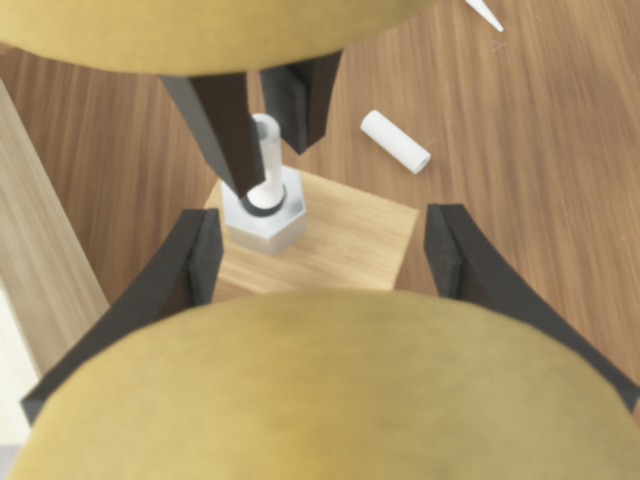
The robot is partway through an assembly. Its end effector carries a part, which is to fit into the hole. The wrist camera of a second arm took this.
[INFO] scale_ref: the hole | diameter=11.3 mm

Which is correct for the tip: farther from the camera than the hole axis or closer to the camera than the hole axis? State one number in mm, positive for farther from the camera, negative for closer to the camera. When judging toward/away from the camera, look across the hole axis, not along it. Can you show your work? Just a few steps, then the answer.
Tip at [265, 192], hole at [262, 195]
Gap along the axis ≈ 0.3 mm
Pushed straight in, it lands at [265, 193]
Its miss has a component of 2.0 px farther from the camera
Scale that way ≈ 3.59 px/mm
Offset = 2.0 / 3.59 = 0.6 mm
So: +0.6

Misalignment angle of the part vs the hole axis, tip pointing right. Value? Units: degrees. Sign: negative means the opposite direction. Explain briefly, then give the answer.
Tip at [265, 192]
20 mm back along its center line: [260, 148]
If it were straight, that would be at [257, 150]
The difference has a component of 3.7 px right
At about 4.65 px/mm, that's 3.7 / 4.65 = 0.8 mm
Its upper end leans asin(0.8 / 20) = 2° that way, so its tip points left
So: -2

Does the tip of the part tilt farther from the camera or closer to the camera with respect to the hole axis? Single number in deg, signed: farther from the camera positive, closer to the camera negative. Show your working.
If it were straight, the part would be seen about 27° from end-on
It's seen about 28° from end-on
Its upper end leans 28 - 27 = 1° farther from the camera, so its tip points closer to the camera
So: -1
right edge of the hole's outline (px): [284, 191]
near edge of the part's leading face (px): [268, 207]
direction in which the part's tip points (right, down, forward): [-0.04, 0.40, 0.92]
